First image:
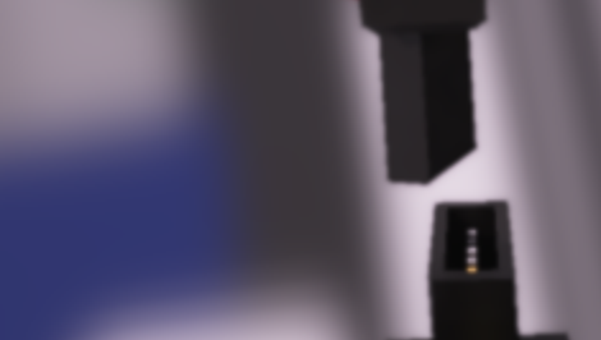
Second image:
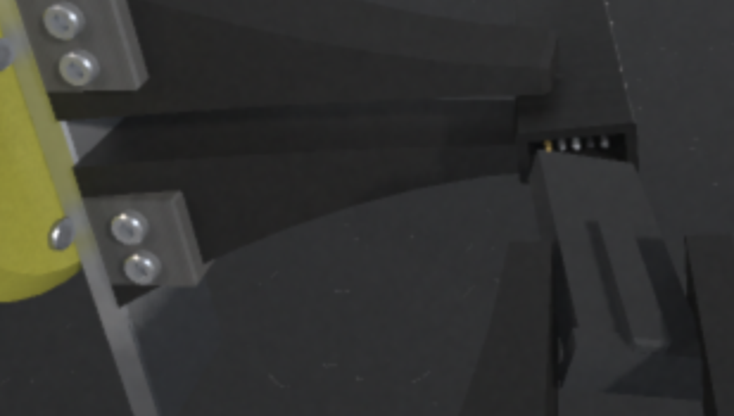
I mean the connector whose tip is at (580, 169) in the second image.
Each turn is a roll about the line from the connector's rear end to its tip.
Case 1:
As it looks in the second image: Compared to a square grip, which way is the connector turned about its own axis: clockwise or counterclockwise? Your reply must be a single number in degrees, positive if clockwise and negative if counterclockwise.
21
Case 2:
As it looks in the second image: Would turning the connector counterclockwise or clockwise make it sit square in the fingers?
Counterclockwise
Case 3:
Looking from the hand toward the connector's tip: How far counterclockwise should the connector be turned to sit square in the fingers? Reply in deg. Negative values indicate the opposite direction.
21
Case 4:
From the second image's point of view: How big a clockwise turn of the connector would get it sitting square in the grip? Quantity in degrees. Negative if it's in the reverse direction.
-21
